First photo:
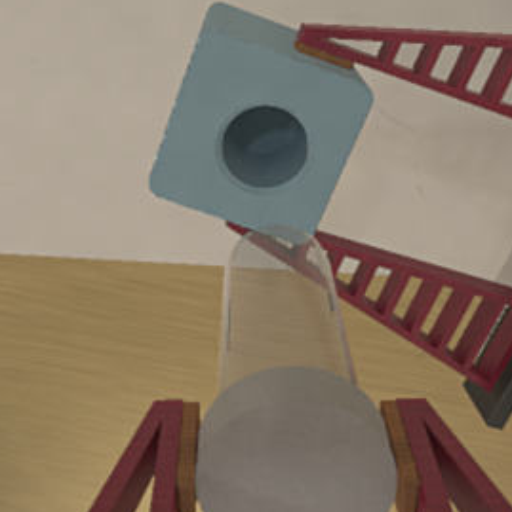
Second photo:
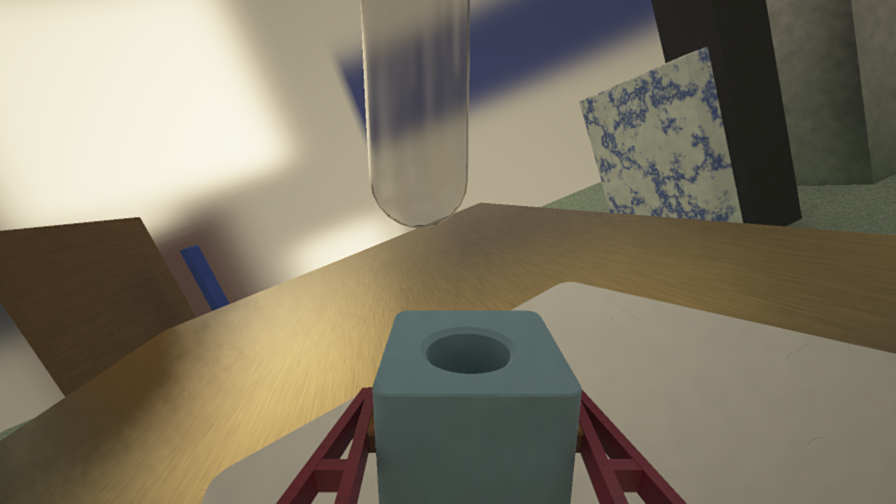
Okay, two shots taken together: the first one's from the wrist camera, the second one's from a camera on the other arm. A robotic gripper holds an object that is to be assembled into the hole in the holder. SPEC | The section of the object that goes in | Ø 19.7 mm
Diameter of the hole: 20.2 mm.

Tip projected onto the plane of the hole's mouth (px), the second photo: (422, 358)
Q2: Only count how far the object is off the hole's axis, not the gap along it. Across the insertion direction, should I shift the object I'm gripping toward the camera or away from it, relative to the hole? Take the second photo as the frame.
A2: I should shift it away from the camera.
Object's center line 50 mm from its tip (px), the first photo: (290, 424)
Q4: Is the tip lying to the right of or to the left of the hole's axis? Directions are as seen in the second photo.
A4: Left
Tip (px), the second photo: (420, 226)
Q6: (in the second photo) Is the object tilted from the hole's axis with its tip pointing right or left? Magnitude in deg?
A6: 0°
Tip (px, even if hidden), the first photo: (275, 254)
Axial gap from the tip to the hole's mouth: 30 mm
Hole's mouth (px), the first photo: (265, 149)
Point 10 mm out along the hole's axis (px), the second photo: (468, 308)
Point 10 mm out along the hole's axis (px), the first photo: (266, 163)
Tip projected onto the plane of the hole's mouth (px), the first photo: (269, 196)
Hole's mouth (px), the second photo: (468, 347)
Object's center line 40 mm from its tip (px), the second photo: (415, 9)
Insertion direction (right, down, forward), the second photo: [0.00, 0.97, 0.24]
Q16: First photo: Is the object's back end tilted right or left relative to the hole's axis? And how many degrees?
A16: 0°
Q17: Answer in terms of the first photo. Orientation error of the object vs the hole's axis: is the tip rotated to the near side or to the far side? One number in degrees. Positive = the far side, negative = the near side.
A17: 0
